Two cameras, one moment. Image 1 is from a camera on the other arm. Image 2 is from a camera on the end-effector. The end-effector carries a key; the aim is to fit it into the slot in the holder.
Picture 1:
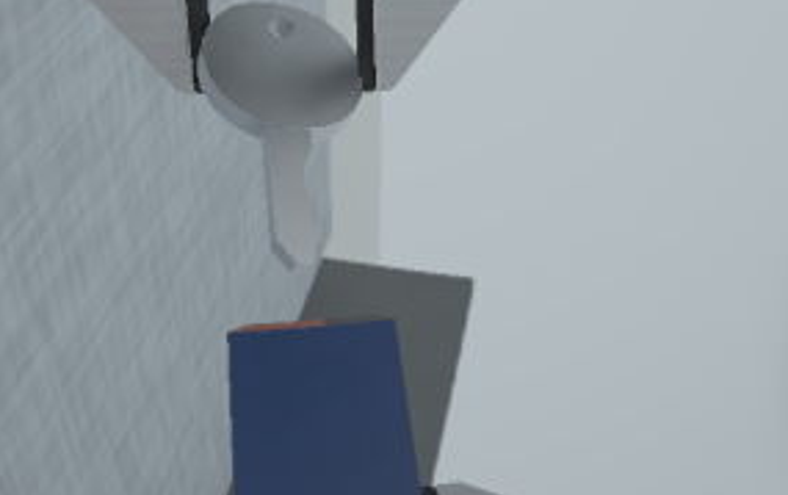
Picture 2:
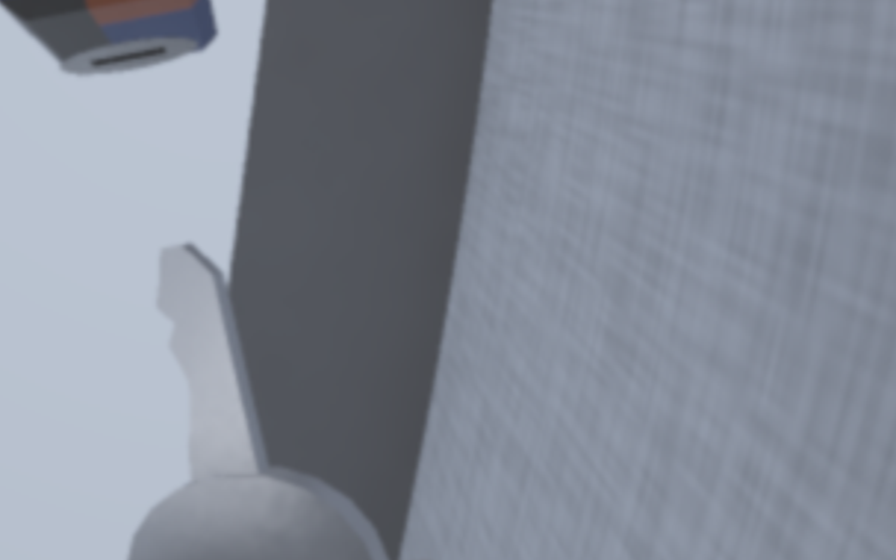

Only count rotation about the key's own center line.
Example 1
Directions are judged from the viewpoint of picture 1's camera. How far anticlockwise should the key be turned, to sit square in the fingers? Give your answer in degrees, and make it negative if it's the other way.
+22

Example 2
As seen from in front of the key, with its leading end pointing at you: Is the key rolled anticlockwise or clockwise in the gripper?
Clockwise
